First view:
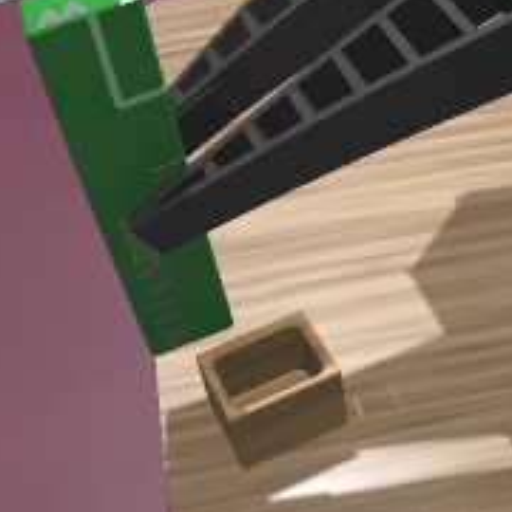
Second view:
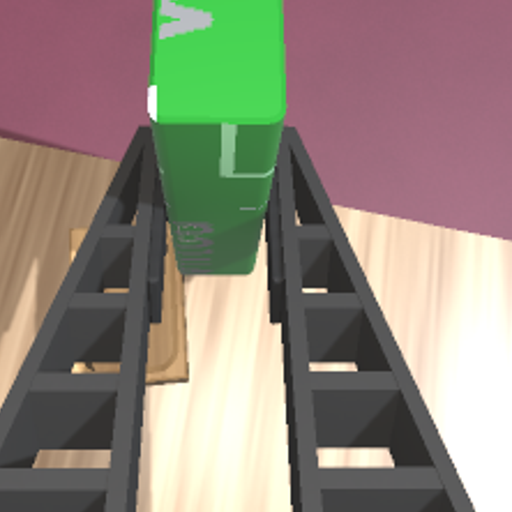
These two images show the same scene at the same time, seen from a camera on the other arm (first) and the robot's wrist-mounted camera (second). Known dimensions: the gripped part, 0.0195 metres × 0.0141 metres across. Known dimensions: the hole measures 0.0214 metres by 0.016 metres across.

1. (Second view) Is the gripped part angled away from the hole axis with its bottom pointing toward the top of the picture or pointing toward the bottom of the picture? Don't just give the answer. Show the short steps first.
Bottom at [216, 218]
50 mm back along its center line: [217, 133]
If it were straight, that would be at [219, 147]
The difference has a component of 14.0 px toward the top of the picture
At about 7.36 px/mm, that's 14.0 / 7.36 = 1.9 mm
Its rear end leans asin(1.9 / 50) = 2° that way, so its bottom points toward the bottom of the picture
Answer: Down
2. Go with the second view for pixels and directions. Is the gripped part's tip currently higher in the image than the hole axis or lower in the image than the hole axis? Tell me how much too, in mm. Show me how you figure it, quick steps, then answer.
Bottom at [216, 218], hole at [126, 300]
Gap along the axis ≈ 3.5 mm
Pushed straight in, it lands at [216, 222]
Its miss has a component of 77.9 px toward the top of the picture
Scale that way ≈ 5.89 px/mm
Offset = 77.9 / 5.89 = 13.2 mm
Answer: 13.2 mm higher
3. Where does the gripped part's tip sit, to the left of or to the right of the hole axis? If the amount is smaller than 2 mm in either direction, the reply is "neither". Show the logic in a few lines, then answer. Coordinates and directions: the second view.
Bottom at [216, 218], hole at [126, 300]
Gap along the axis ≈ 3.5 mm
Pushed straight in, it lands at [216, 222]
Its miss has a component of 87.3 px to the right
Scale that way ≈ 5.43 px/mm
Offset = 87.3 / 5.43 = 16.1 mm
Answer: Right
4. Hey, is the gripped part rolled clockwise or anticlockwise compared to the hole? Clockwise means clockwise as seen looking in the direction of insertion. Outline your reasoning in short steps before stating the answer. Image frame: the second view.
Across its bottom, its midline runs from [181, 218] to [251, 218]
Matched to the hole, that would run from [181, 221] to [251, 215]
So it's rolled about 5° clockwise
Answer: Clockwise
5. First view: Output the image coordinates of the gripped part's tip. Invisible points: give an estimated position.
[186, 321]
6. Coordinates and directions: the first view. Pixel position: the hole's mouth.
[266, 362]
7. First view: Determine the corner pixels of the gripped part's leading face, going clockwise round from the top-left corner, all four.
[140, 317], [216, 287], [233, 326], [154, 357]
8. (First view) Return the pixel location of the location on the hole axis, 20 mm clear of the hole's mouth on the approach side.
[253, 300]
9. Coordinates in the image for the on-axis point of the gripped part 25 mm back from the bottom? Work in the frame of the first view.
[158, 243]
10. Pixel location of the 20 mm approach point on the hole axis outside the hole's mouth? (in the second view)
[116, 285]
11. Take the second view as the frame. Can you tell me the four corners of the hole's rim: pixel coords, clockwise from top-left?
[81, 240], [167, 232], [173, 363], [81, 372]
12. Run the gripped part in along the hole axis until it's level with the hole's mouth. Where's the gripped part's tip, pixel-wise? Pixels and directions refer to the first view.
[189, 331]
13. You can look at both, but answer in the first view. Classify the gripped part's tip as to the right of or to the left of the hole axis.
Left
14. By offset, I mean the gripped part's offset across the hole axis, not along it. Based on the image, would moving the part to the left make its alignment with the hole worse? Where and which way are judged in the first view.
Yes
